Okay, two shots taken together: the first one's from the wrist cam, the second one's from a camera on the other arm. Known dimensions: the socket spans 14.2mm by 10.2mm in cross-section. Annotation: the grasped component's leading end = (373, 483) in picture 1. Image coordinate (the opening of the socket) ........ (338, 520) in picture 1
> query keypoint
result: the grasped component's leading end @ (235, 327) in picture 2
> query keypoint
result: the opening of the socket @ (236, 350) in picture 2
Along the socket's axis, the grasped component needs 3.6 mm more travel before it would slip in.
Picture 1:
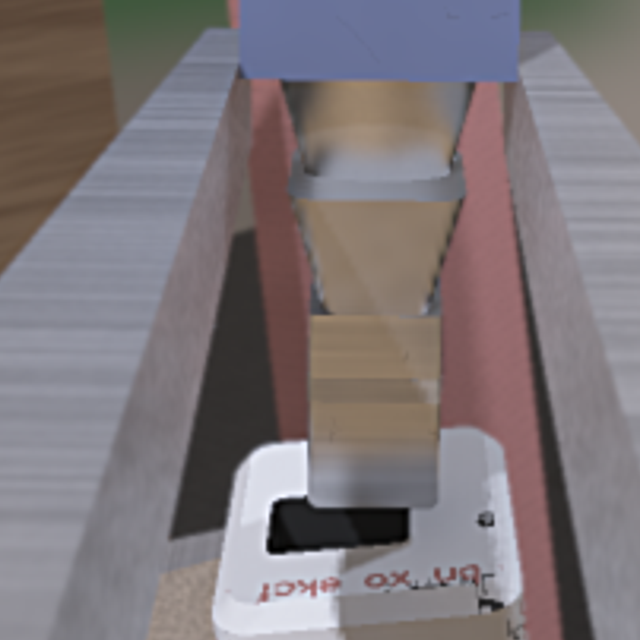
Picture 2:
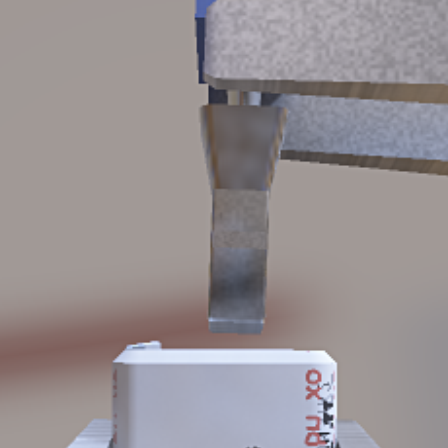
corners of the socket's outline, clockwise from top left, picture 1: (271, 498), (408, 486), (410, 542), (264, 556)
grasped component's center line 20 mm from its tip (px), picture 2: (240, 203)
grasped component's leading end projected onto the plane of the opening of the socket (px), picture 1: (377, 516)
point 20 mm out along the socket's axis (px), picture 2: (236, 219)
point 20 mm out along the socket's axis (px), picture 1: (316, 334)
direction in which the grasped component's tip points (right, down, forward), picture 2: [-0.04, 0.99, -0.11]
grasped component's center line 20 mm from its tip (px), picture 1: (375, 297)

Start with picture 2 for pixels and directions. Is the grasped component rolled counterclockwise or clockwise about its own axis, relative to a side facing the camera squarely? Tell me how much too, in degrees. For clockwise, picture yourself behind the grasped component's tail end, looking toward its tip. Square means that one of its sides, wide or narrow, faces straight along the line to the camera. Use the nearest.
0°

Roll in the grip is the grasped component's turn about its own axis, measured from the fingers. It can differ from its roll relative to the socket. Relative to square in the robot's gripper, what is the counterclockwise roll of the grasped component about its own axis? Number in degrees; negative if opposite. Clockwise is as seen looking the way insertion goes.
0
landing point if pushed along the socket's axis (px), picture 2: (235, 350)

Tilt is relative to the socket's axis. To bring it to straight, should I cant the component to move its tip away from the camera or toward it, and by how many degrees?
Tip away from the camera, 7°

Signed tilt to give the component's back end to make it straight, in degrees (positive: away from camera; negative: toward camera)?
-7°

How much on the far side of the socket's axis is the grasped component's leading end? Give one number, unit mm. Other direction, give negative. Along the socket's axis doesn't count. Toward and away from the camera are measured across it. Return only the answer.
3.8

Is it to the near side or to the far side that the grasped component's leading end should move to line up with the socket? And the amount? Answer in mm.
3.8 mm to the near side
